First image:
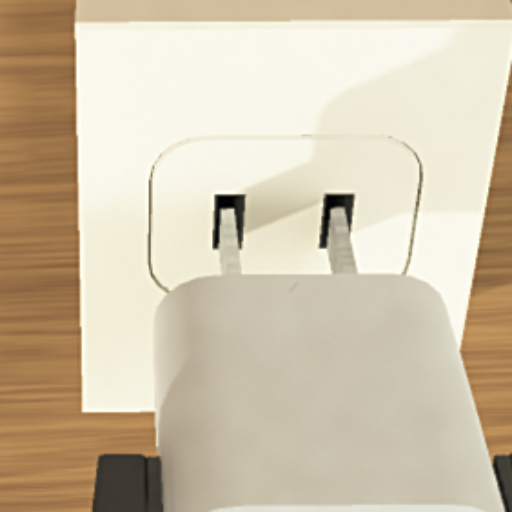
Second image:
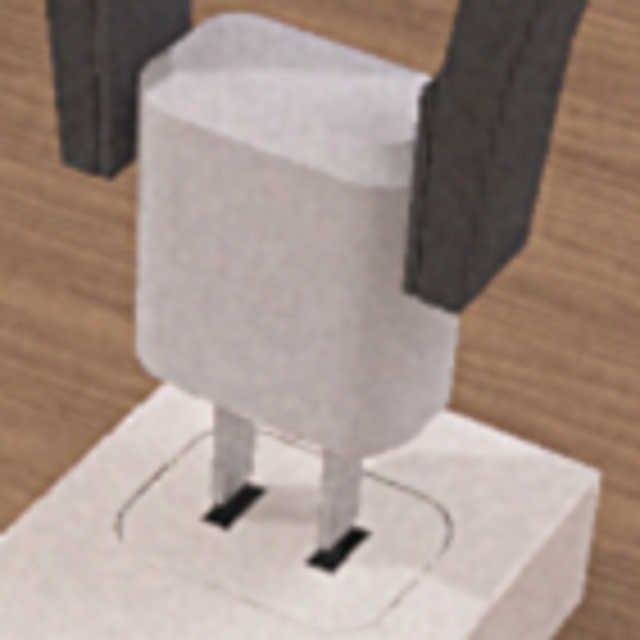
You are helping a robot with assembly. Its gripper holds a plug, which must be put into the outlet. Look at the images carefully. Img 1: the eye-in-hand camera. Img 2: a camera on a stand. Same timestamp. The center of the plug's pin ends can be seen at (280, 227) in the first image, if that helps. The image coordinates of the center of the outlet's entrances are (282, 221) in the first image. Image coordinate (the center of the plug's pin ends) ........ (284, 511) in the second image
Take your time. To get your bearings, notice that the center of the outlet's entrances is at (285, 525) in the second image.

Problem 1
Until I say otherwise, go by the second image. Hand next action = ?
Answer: Move the plug 1 mm closer to the camera. Then push it straight in.
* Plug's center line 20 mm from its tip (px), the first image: (299, 348)
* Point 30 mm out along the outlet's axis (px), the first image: (311, 410)
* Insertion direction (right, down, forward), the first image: [0.00, -0.57, 0.82]
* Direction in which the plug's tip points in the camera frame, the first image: [0.00, -0.57, 0.82]
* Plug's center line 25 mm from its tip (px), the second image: (296, 314)
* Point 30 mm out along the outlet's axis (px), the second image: (298, 288)
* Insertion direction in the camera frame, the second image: [-0.07, 0.72, 0.69]
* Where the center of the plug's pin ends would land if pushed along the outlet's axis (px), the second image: (283, 522)
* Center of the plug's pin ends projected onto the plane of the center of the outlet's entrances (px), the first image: (279, 219)
